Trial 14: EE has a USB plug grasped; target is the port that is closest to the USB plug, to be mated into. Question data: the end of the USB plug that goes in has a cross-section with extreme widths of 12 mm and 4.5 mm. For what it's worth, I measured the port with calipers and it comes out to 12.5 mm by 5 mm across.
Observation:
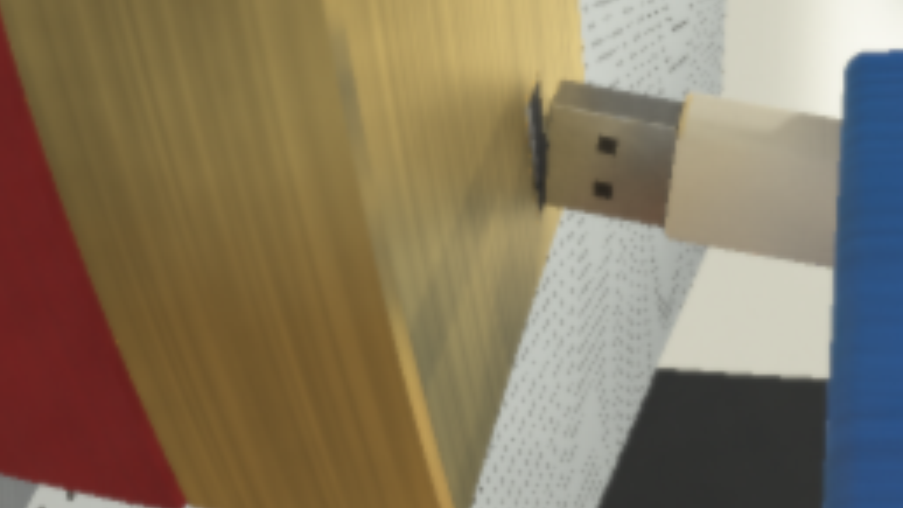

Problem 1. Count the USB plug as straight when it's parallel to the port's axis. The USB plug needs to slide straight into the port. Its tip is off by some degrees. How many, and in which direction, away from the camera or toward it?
4.5 degrees, toward the camera.
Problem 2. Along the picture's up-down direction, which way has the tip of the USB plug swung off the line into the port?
Upward
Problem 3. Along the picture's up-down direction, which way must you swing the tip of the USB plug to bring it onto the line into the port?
Downward
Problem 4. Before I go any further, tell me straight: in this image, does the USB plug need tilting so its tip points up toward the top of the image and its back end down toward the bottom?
No
